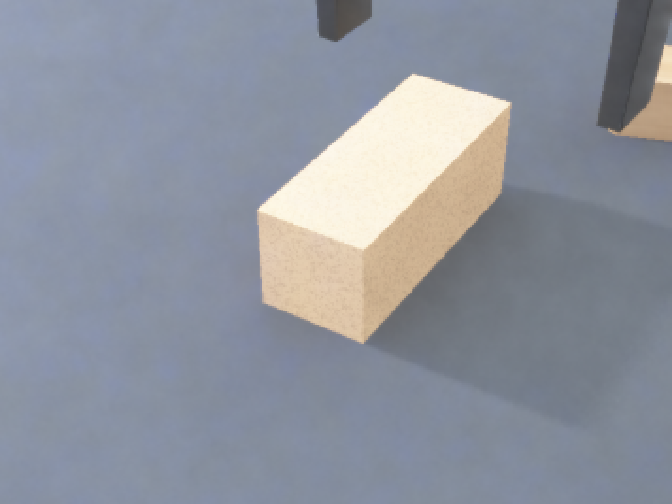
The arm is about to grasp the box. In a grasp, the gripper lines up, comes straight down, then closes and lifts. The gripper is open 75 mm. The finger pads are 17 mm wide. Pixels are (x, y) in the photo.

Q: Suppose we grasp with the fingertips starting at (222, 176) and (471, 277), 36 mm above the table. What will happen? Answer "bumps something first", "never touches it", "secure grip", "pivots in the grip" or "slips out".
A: never touches it
